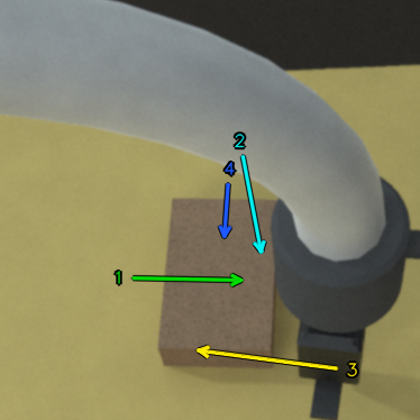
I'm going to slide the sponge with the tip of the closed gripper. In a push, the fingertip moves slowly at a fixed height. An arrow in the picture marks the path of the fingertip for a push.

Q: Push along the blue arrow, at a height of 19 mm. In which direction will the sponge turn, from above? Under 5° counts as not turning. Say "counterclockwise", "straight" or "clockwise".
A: straight
